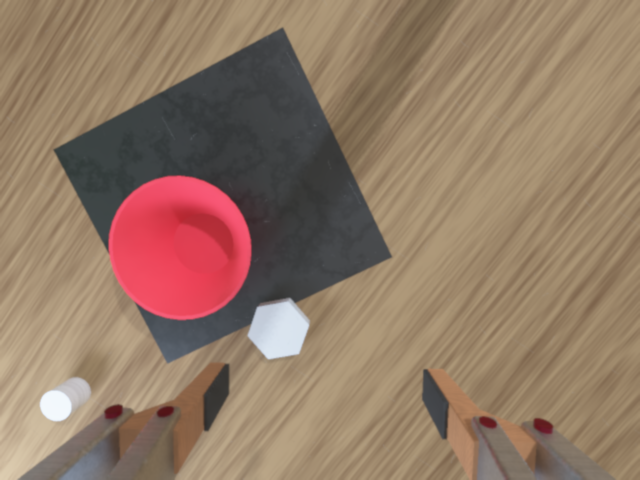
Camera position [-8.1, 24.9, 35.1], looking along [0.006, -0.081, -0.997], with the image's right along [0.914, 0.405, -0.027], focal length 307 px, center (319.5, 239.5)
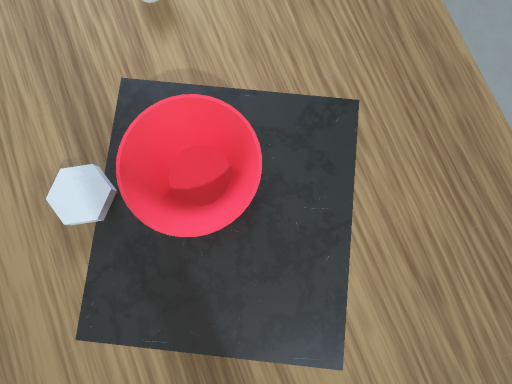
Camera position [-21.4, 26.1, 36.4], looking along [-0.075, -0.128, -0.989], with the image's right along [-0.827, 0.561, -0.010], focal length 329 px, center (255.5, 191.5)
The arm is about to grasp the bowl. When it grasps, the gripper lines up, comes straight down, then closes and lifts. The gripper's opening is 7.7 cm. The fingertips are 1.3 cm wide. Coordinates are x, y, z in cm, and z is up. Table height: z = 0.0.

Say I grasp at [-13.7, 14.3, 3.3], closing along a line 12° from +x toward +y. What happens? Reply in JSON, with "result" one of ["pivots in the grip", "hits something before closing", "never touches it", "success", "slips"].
{"result": "pivots in the grip"}
